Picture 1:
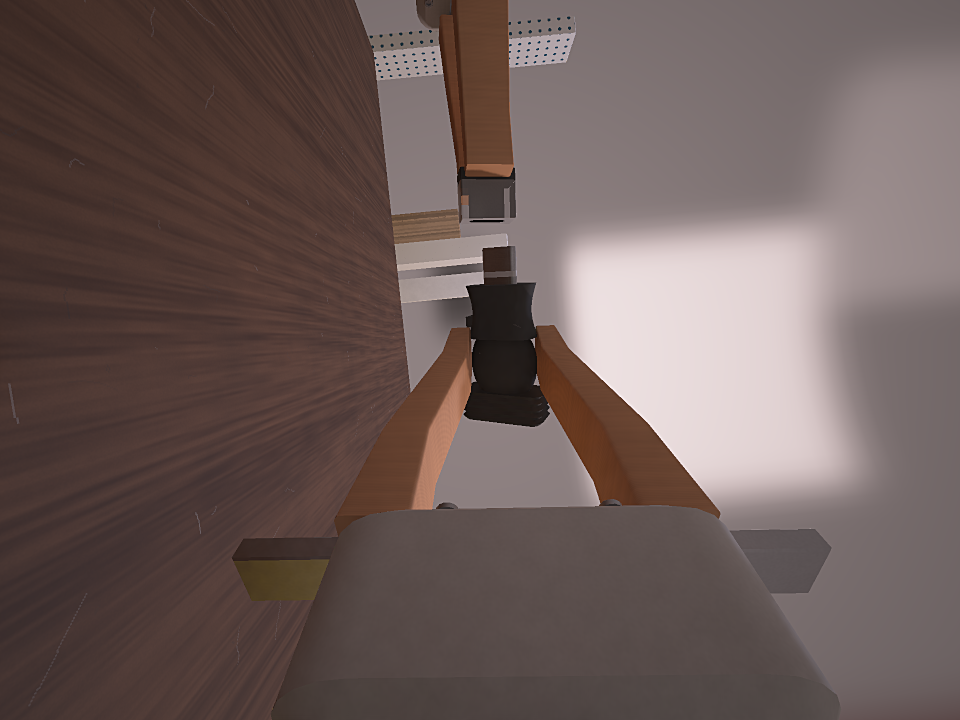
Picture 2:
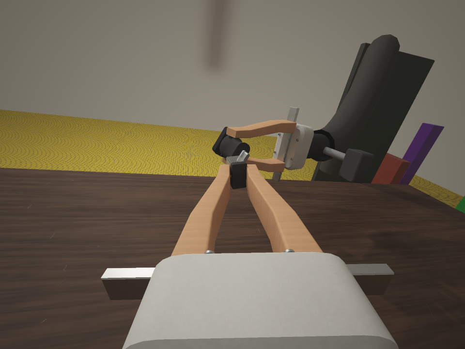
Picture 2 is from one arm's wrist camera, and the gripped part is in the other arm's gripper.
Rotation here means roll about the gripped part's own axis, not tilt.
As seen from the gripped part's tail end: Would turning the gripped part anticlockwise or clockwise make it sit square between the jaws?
Clockwise
